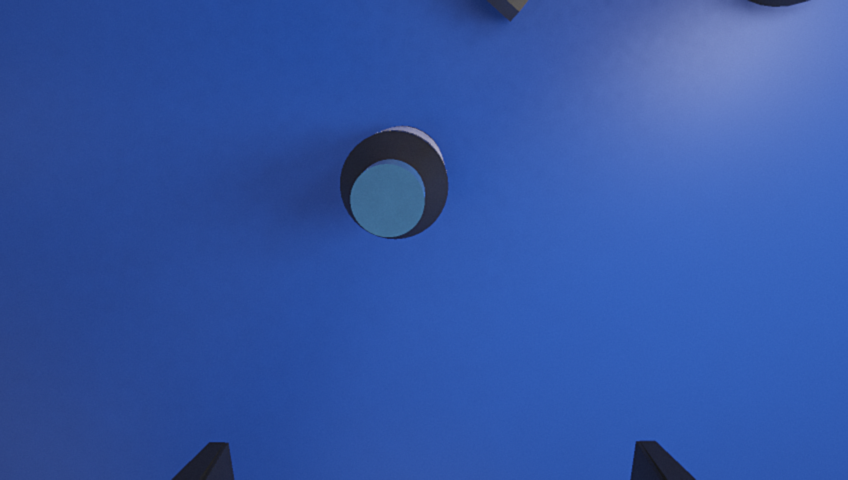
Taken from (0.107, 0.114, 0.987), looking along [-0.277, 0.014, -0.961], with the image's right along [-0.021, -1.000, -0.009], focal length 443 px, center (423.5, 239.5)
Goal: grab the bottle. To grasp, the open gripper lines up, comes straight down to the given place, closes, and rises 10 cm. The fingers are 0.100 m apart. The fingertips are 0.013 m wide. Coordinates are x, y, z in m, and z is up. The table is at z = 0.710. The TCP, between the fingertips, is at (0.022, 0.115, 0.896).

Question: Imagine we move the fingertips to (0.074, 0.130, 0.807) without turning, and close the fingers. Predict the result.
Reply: It's held firmly, and lifts cleanly.
